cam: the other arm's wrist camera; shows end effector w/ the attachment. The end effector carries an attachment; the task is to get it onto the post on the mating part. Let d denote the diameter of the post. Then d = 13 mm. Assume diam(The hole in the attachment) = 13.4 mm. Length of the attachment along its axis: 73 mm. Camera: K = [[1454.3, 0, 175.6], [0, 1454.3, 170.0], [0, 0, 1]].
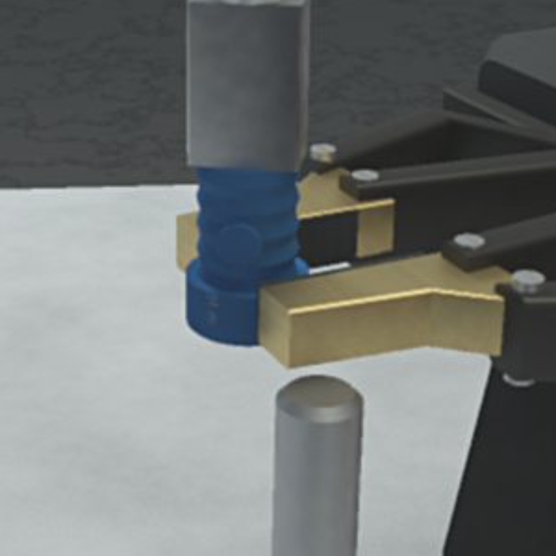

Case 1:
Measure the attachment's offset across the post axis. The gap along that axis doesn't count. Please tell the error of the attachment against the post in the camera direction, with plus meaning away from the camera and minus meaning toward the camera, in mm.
+21.0 mm
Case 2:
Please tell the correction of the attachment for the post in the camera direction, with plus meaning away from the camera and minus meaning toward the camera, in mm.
-21.0 mm
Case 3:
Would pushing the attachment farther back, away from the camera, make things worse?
Yes
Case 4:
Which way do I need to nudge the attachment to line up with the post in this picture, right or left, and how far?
Right, 11.4 mm
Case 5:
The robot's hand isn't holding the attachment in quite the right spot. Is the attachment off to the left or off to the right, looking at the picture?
It's off to the left.
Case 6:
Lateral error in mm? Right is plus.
-11.4 mm
